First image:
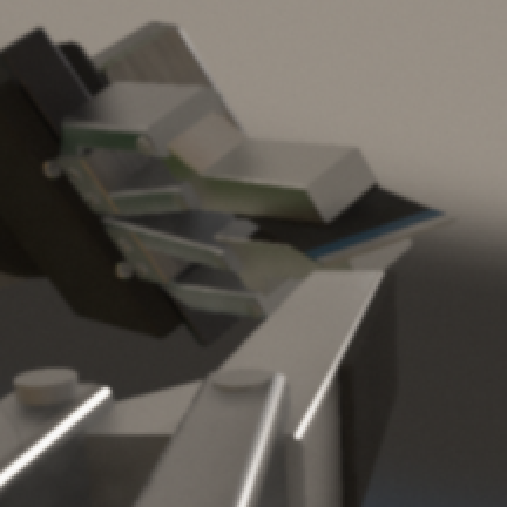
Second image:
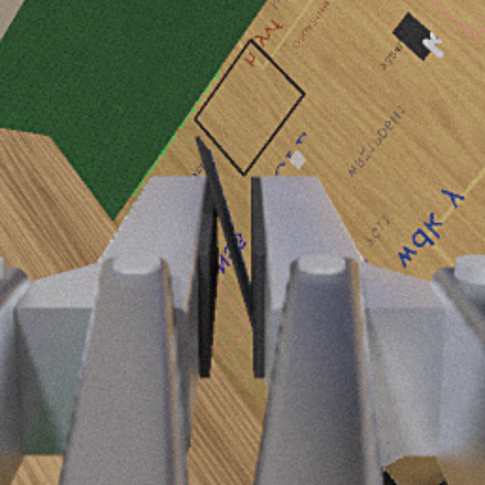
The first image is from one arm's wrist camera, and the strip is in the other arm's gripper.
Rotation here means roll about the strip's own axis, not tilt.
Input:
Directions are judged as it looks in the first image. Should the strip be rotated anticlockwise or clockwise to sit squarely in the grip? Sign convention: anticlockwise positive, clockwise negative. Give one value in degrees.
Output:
17

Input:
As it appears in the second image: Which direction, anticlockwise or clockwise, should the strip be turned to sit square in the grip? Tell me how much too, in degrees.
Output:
Clockwise, 17 degrees

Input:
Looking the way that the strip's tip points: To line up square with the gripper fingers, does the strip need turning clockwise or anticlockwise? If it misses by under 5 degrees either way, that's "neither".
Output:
Clockwise

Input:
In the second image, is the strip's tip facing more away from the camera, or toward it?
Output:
Away
